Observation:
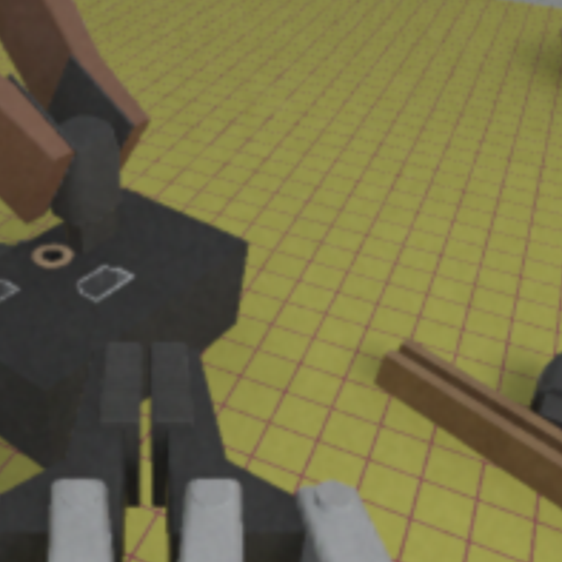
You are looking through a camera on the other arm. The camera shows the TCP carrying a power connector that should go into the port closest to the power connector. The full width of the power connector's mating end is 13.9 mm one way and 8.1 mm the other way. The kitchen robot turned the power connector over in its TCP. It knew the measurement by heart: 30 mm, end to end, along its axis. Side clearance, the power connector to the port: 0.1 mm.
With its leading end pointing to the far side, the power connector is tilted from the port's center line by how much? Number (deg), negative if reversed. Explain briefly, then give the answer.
Leading end at (90, 237)
20 mm back along its center line: (82, 169)
If it were straight, that would be at (87, 166)
The difference has a component of 2.6 px to the near side
At about 1.92 px/mm, that's 2.6 / 1.92 = 1.4 mm
Its upper end leans asin(1.4 / 20) = 4° that way, so its leading end points to the far side
Answer: 4

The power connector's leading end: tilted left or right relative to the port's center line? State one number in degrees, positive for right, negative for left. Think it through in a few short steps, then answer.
Leading end at (90, 237)
20 mm back along its center line: (82, 169)
If it were straight, that would be at (87, 166)
The difference has a component of 5.0 px left
At about 4.11 px/mm, that's 5.0 / 4.11 = 1.2 mm
Its upper end leans asin(1.2 / 20) = 3° that way, so its leading end points right
Answer: 3
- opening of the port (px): (102, 281)
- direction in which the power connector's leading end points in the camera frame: [0.03, 0.66, 0.75]
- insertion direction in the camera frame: [-0.03, 0.72, 0.70]
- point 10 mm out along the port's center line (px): (101, 250)
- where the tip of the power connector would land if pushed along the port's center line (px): (91, 275)
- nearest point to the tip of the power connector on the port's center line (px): (101, 244)
